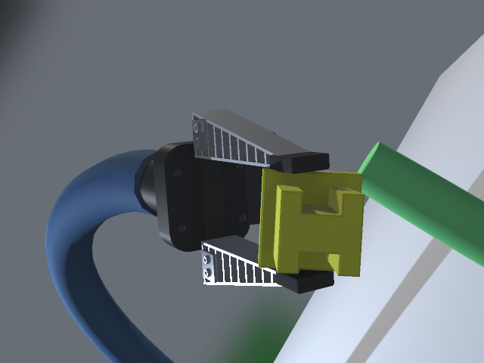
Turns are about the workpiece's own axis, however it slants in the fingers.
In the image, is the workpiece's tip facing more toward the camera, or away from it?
Toward

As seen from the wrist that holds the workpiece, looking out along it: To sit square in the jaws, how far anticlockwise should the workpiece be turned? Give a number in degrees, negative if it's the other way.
-6

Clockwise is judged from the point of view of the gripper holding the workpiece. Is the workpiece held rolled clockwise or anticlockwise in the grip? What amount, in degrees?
6 degrees anticlockwise
